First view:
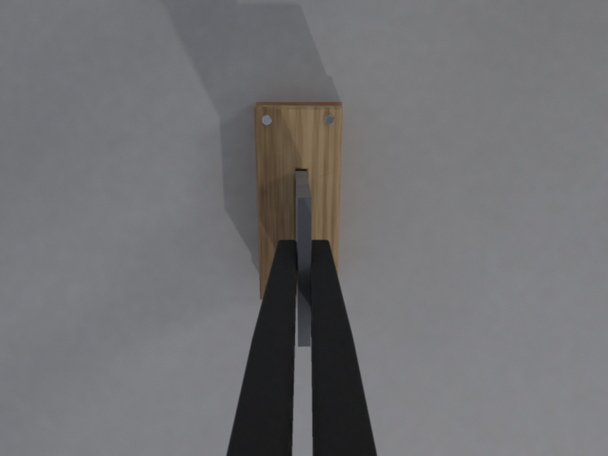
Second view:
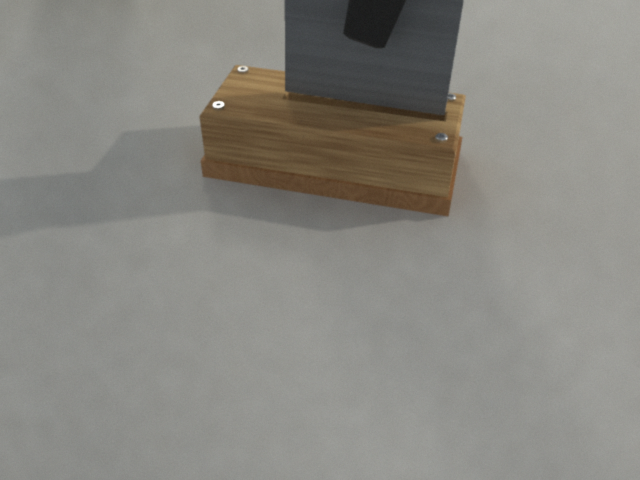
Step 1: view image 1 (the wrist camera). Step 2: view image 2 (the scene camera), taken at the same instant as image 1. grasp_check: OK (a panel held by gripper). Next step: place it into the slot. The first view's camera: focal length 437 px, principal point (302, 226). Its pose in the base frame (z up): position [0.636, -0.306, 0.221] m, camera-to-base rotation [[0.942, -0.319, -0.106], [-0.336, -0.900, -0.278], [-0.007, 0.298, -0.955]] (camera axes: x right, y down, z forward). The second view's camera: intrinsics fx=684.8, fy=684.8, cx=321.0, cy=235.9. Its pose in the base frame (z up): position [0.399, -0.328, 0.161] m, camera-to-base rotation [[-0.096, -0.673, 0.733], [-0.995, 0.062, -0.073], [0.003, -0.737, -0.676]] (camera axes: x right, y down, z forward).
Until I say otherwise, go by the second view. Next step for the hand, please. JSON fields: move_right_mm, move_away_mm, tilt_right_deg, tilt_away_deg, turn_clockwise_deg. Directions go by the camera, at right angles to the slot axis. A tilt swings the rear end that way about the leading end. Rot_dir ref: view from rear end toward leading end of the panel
{"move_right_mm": -0.1, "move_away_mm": 0.0, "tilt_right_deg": -1, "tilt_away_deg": -2, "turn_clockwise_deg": 0}
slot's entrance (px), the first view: (300, 231)
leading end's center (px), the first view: (301, 233)
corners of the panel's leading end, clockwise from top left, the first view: (295, 170), (306, 170), (306, 290), (296, 290)
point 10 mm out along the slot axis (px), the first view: (300, 238)
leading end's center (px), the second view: (364, 100)
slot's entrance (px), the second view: (363, 105)
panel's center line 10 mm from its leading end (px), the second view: (366, 75)
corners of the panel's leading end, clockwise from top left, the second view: (288, 85), (445, 109), (444, 115), (285, 91)
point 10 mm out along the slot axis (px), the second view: (365, 80)
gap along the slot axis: 2.1 mm
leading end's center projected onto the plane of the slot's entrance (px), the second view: (364, 105)
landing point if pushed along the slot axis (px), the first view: (301, 232)
